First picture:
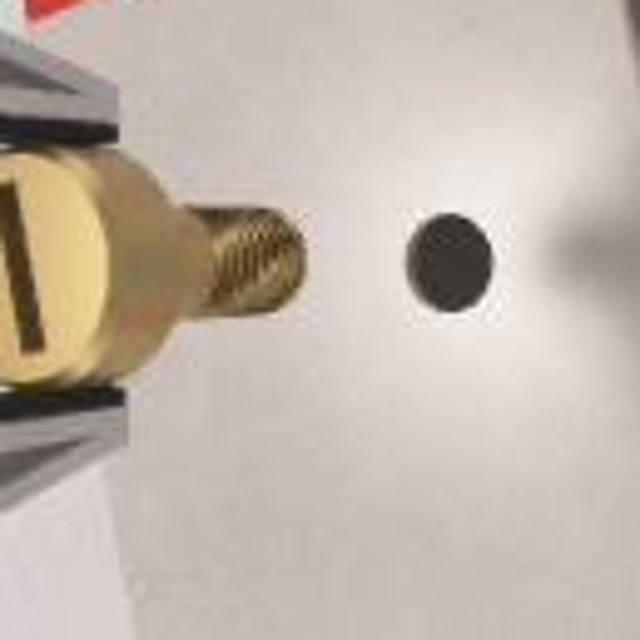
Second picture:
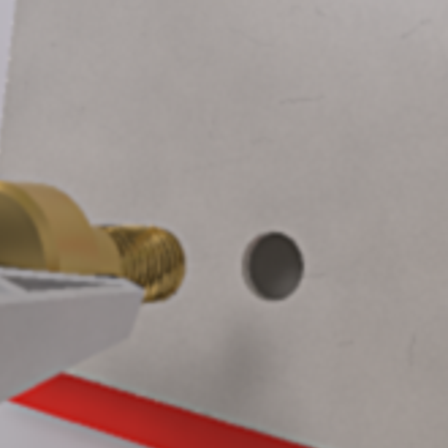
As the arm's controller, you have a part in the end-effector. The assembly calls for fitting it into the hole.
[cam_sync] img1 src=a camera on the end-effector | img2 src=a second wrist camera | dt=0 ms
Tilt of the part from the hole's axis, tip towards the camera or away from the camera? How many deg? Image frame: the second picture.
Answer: 0°
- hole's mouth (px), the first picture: (448, 263)
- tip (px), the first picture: (264, 260)
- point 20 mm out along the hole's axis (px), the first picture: (372, 265)
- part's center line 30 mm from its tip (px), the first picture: (88, 265)
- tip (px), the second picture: (156, 264)
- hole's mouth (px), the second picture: (271, 266)
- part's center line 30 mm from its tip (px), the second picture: (33, 268)
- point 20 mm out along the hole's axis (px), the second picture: (217, 268)
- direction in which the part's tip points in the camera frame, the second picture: [0.58, -0.08, 0.81]
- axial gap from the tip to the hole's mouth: 41 mm
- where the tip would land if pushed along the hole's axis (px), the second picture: (278, 260)
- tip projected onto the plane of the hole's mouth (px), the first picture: (437, 256)
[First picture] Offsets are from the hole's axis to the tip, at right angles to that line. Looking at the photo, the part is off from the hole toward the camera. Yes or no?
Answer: No
